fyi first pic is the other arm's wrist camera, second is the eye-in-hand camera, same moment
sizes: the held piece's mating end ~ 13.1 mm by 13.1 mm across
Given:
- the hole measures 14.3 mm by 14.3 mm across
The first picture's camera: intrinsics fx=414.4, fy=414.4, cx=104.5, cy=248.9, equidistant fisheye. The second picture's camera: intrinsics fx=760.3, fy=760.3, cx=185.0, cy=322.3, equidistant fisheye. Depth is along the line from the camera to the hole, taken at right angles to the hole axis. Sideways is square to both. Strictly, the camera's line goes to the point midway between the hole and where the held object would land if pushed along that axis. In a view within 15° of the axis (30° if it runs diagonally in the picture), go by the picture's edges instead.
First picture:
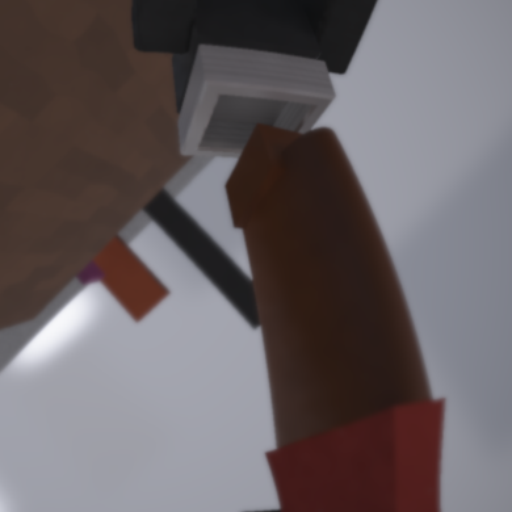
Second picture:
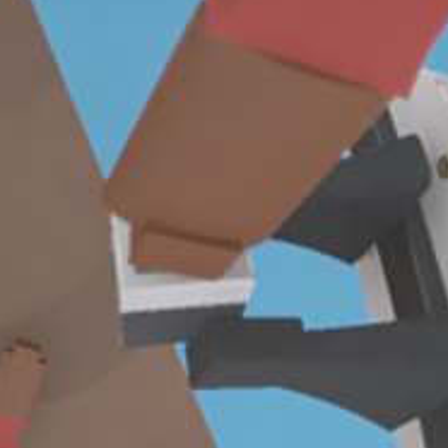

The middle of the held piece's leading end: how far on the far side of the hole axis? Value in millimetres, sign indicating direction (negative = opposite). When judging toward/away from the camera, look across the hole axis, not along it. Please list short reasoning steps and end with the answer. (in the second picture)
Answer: The second picture: leading end at [172, 235], hole at [180, 227]
The first picture: leading end at [276, 160], hole at [253, 128]
Let g be the gap along the axis, d the offset away from the second picture's camera, and s the offset to the right in the second picture
s ≈ -1.0 mm
In the second picture it looks -1.3 mm out along the axis: 0.52 g + 0.86 d + 0.01 s = -1.3
In the first picture it looks 5.5 mm out along the axis: 0.85 g - 0.32 d - 0.42 s = 5.5
Solving: g = 4.4 mm, d = -4.2 mm
Final answer: -4.2
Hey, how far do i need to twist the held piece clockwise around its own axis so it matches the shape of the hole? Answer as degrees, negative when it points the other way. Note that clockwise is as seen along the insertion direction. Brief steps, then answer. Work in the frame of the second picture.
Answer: Across its leading end, its midline runs from [130, 227] to [212, 244]
Matched to the hole, that would run from [130, 232] to [212, 239]
So it's rolled about 8° clockwise
Final answer: -8
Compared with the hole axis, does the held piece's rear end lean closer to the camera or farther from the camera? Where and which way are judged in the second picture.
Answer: farther
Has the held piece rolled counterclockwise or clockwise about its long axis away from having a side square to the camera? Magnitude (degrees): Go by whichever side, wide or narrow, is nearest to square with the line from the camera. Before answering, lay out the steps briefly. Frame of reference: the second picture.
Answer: Across its leading end, its midline runs from [130, 227] to [212, 244]
Square to the camera, that would run from [136, 211] to [208, 260]
So it's rolled about 28° counterclockwise
Final answer: 28° counterclockwise
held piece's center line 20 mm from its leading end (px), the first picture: [311, 273]
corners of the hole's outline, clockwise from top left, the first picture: [220, 96], [313, 106], [278, 154], [199, 149]
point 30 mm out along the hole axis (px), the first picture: [277, 329]
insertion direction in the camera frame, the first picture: [0.01, -0.96, 0.29]
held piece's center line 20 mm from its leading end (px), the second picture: [230, 153]
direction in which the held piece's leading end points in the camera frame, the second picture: [-0.36, 0.41, 0.83]
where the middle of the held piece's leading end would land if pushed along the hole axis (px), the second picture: [170, 250]
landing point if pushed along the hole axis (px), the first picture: [272, 137]
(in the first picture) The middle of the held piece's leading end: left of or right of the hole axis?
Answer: right
